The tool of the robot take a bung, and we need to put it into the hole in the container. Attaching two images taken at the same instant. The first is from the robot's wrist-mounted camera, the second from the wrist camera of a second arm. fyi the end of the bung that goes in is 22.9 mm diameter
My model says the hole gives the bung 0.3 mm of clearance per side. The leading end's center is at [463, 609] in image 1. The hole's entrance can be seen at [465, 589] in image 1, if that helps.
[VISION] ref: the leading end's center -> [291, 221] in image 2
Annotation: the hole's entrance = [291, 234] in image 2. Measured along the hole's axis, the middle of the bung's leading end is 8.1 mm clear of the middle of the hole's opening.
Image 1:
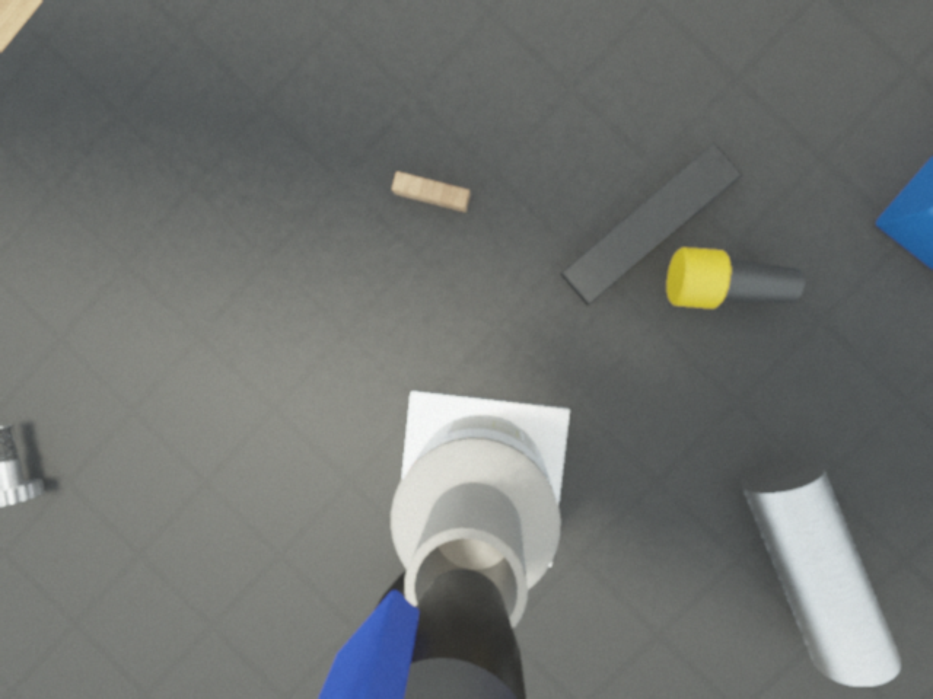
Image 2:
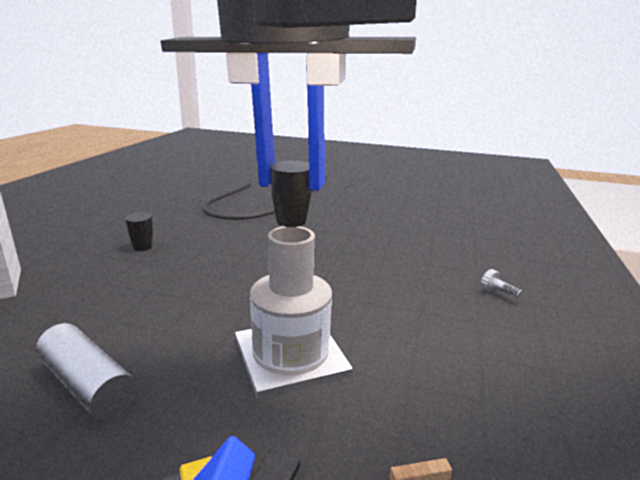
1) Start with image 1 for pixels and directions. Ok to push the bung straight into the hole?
Yes. It's lined up and straight, so slide it straight in.
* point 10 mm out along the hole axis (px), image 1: [462, 614]
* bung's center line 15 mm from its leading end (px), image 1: [457, 656]
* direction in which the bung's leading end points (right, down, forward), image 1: [0.07, -0.04, 1.00]
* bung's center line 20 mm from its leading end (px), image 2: [291, 189]
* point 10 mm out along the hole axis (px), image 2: [291, 218]
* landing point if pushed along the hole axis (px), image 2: [291, 234]
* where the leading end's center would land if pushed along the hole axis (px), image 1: [466, 589]
